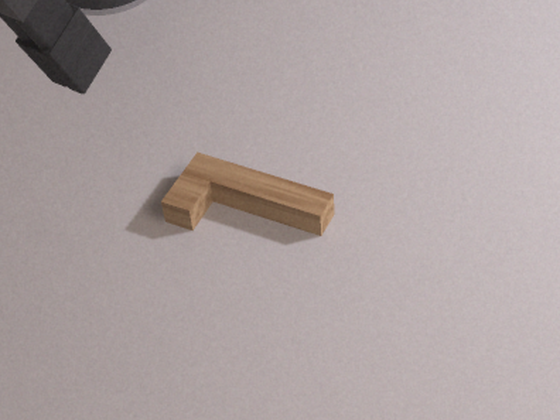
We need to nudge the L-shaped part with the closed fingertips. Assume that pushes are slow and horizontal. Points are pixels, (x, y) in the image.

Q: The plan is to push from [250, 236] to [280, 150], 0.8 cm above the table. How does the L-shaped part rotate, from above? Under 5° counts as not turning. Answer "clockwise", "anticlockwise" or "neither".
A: anticlockwise
